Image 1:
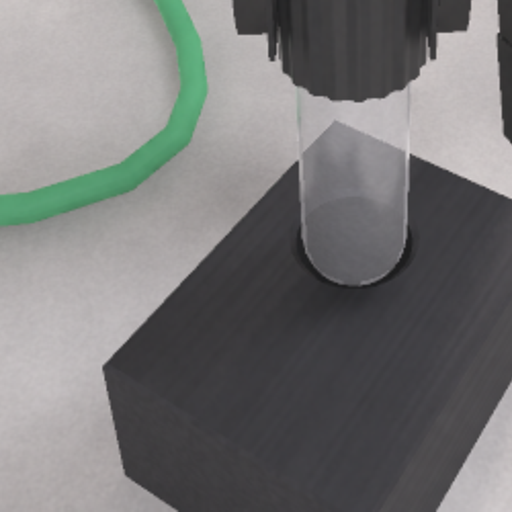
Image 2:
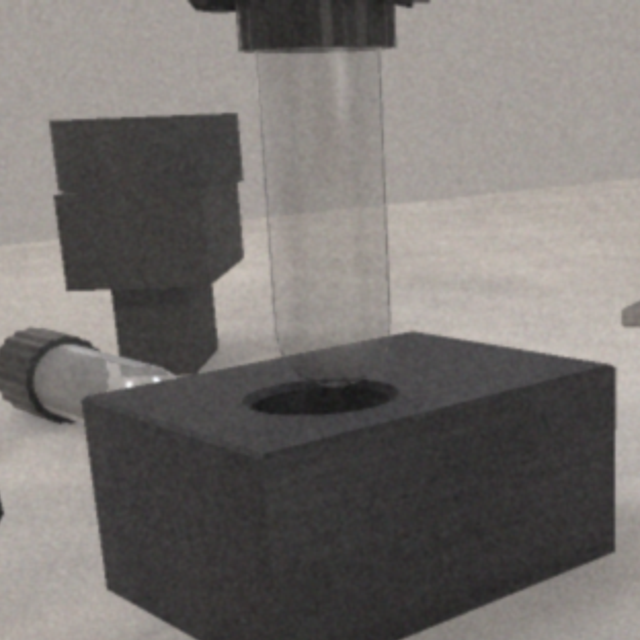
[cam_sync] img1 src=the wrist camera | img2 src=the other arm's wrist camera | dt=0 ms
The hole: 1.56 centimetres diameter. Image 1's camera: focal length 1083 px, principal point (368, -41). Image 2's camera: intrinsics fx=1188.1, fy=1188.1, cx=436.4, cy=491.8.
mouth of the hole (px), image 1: (354, 235)
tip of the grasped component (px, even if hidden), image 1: (354, 265)
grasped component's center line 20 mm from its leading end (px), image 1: (353, 154)
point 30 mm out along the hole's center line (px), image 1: (355, 63)
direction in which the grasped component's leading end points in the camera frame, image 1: [0.00, 0.82, 0.57]
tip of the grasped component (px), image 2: (336, 384)
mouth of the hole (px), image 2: (321, 395)
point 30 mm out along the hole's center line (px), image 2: (300, 109)
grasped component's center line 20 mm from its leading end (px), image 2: (326, 204)
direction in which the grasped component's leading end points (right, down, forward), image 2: [0.03, 0.95, 0.31]
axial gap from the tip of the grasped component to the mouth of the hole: 0 mm
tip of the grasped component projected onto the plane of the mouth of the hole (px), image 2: (336, 385)
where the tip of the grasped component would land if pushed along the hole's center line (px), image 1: (354, 266)

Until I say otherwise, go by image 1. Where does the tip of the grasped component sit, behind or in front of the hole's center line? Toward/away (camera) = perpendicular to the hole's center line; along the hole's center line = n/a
in front

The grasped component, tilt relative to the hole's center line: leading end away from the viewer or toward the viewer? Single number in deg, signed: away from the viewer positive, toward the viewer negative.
0

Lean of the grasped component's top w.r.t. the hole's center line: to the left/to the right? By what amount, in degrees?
left, 1°
